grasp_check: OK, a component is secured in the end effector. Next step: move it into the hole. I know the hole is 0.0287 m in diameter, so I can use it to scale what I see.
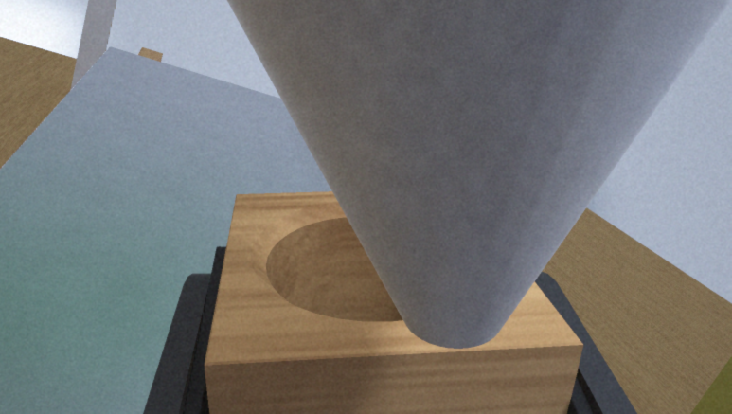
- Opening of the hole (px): (367, 249)
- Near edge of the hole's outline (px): (357, 310)
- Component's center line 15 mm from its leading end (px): (457, 116)
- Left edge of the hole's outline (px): (268, 241)
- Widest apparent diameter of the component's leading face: 99 px
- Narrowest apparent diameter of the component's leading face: 59 px
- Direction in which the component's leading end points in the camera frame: [0.06, 0.92, 0.40]
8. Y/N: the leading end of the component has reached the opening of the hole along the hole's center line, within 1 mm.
No
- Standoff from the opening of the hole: 13.9 mm
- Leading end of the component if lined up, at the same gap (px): (371, 156)
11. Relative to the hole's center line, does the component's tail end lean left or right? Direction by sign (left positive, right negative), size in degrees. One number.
3.9
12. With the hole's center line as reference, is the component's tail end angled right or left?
Left
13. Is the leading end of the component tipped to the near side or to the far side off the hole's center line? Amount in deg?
0.8° to the far side
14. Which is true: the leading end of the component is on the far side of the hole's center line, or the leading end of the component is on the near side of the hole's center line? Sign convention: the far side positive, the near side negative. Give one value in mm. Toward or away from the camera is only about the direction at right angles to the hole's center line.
-32.9
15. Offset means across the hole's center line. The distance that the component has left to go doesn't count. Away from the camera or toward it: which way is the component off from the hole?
toward
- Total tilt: 4.0°
